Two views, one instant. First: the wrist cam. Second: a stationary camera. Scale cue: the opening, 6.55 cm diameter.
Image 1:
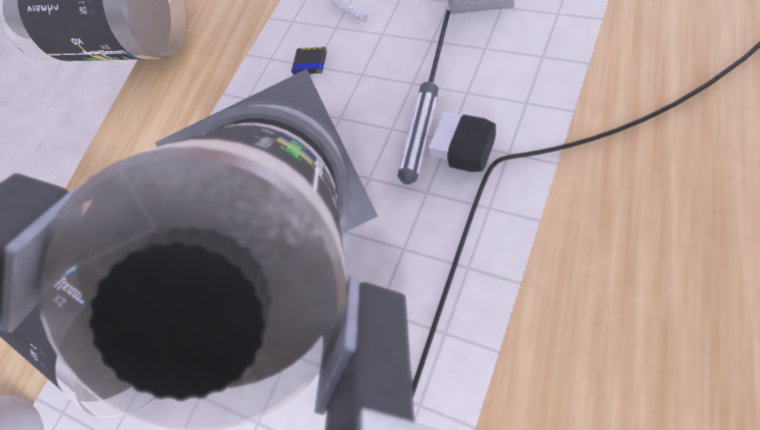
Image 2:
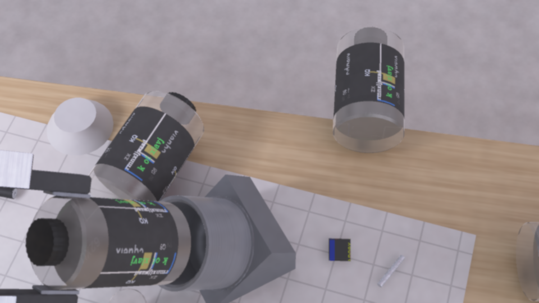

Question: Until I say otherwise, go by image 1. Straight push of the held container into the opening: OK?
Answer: Yes. It's lined up and straight, so push it straight in.
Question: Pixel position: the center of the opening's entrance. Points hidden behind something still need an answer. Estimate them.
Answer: (258, 199)
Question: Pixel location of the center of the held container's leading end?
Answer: (255, 205)
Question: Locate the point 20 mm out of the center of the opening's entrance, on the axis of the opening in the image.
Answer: (252, 209)
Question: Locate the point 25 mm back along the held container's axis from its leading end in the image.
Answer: (246, 219)
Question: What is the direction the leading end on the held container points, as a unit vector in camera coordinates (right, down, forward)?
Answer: [-0.10, -0.21, 0.97]
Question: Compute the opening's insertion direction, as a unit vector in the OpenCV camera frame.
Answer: [-0.10, -0.21, 0.97]
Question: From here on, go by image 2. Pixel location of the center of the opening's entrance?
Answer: (173, 243)
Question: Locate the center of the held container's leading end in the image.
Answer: (163, 243)
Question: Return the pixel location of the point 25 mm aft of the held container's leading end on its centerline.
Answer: (138, 242)
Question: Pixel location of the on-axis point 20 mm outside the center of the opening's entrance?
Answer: (155, 243)
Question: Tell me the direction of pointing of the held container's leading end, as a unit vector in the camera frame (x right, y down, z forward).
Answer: [0.63, 0.09, 0.77]
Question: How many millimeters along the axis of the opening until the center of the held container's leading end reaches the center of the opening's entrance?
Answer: 11 mm
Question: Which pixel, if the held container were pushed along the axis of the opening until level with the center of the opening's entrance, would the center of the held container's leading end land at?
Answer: (173, 243)
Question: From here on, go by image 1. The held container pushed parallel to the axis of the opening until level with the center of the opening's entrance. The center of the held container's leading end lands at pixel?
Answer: (258, 200)
